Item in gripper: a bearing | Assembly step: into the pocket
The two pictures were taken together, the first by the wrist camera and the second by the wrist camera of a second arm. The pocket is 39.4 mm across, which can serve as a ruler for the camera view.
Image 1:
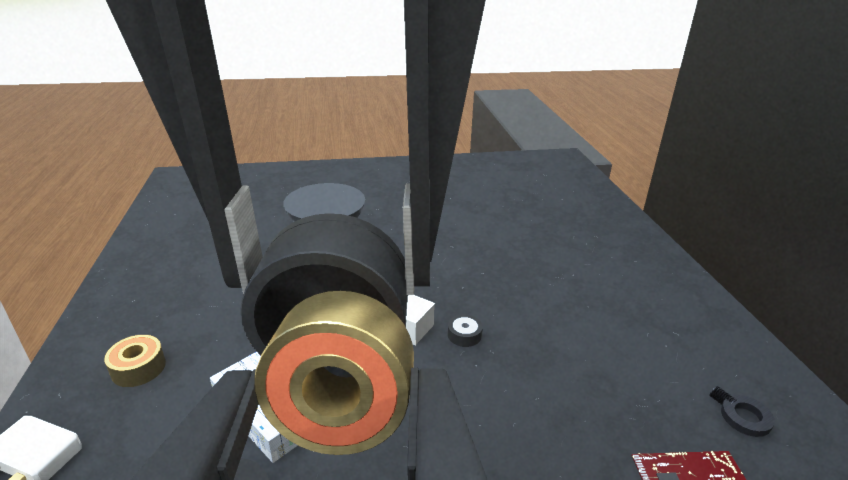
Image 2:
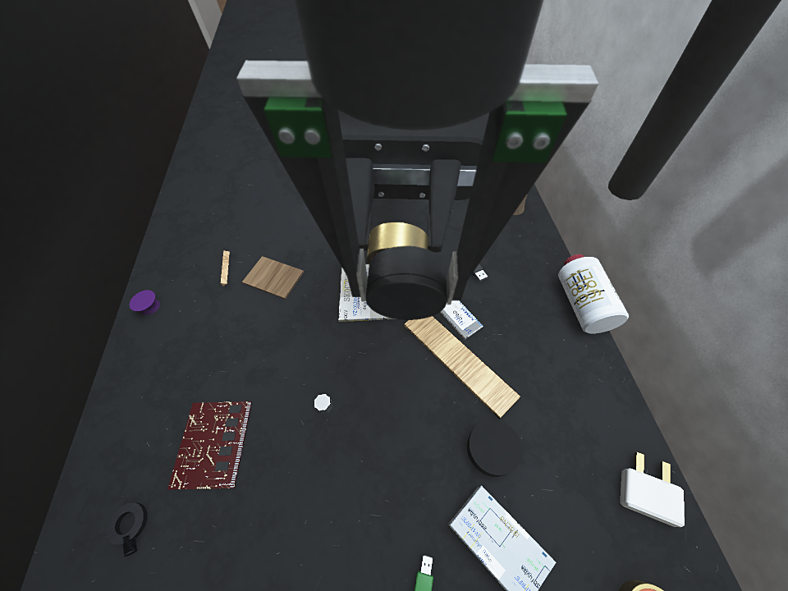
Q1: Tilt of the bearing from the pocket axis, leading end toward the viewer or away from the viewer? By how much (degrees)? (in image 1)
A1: 8 degrees away
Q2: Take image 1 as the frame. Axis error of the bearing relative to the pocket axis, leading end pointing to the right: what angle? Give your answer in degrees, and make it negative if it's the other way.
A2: 4
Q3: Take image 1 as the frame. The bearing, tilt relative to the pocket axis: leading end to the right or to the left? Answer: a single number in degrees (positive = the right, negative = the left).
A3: 4
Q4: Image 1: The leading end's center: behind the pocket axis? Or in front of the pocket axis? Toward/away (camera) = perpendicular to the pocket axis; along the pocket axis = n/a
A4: behind
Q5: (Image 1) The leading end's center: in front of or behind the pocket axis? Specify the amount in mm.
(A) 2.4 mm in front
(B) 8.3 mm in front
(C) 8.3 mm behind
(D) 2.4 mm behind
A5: D
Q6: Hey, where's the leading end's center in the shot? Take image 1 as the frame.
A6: [344, 354]
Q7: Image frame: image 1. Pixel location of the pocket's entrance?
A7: [323, 323]
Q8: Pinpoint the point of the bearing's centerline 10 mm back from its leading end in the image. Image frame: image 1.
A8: [337, 374]
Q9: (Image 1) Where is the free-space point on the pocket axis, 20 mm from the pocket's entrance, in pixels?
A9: [309, 371]
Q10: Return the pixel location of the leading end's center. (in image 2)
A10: [396, 262]
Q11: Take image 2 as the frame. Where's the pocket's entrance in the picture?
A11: [407, 268]
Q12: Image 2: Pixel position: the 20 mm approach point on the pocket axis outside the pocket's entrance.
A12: [408, 242]
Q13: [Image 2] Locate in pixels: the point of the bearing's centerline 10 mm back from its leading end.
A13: [397, 248]
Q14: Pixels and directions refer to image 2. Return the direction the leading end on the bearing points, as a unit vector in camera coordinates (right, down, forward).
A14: [-0.08, 0.94, -0.34]
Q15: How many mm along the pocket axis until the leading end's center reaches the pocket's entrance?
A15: 8.0 mm
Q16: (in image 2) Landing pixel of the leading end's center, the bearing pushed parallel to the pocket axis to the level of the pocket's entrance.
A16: [396, 272]
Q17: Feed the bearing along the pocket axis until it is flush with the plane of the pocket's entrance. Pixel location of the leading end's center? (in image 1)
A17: [348, 336]
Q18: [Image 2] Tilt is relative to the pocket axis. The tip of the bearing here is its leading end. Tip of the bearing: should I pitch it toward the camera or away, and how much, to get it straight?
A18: Toward, 9°
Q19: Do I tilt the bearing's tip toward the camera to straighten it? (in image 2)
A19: Yes.
